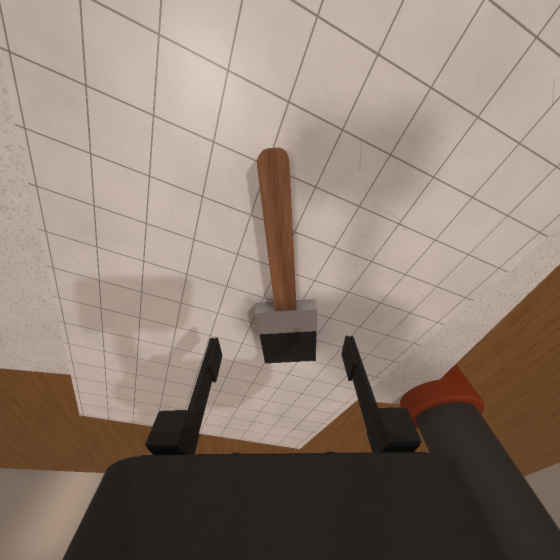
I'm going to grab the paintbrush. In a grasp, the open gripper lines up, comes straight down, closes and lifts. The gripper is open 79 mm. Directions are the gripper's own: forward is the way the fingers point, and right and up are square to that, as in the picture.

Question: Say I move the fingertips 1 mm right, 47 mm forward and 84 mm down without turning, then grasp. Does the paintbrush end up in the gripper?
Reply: Yes.

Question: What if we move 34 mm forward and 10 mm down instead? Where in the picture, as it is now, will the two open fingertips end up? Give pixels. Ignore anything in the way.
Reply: [231, 319] and [331, 318]

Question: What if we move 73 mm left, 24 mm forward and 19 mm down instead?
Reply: [138, 337] and [239, 336]

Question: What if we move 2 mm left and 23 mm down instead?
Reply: [223, 367] and [335, 365]

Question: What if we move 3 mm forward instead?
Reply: [221, 343] and [342, 341]

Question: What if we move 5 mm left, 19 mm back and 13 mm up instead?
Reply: [200, 359] and [346, 358]

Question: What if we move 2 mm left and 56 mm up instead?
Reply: [197, 274] and [354, 272]

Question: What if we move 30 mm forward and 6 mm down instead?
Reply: [230, 319] and [332, 318]

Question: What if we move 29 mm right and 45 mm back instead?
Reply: [261, 421] and [424, 419]
